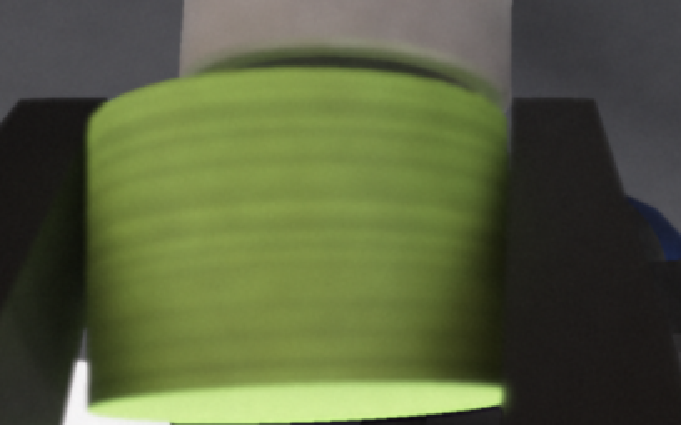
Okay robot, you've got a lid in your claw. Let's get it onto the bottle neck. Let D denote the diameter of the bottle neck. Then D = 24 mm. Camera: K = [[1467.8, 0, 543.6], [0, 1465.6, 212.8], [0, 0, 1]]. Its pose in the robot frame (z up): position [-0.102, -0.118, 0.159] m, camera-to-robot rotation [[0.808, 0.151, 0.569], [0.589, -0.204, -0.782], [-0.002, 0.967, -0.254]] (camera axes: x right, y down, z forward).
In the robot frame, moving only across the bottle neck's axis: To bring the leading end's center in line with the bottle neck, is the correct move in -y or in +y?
+y
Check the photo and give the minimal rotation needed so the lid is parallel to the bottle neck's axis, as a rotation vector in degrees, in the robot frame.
[0, -4, 0]
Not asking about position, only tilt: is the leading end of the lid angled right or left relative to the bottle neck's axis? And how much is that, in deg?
left, 3°
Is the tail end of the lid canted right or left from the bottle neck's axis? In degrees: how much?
right, 3°
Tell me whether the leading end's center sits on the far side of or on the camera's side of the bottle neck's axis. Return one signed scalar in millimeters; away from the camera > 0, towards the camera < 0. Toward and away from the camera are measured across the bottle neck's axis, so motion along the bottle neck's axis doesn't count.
0
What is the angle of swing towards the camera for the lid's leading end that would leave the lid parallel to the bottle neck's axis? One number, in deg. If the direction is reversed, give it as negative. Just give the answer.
-2
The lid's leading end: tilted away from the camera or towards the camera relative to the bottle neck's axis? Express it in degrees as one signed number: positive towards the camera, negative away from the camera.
2
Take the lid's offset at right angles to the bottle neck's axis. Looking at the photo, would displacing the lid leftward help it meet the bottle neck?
No
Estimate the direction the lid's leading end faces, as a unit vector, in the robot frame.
[-0.07, 0.01, -1.00]
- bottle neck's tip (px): x=346, y=103
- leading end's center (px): x=303, y=128
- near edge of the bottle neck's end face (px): x=351, y=46
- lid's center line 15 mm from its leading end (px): x=306, y=334
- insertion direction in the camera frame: [0.00, -0.97, 0.25]
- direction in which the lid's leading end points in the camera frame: [-0.05, -0.98, 0.21]
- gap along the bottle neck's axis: 2 mm
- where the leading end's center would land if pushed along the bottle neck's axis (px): x=304, y=99
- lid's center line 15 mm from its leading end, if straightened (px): x=293, y=333
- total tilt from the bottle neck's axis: 4°
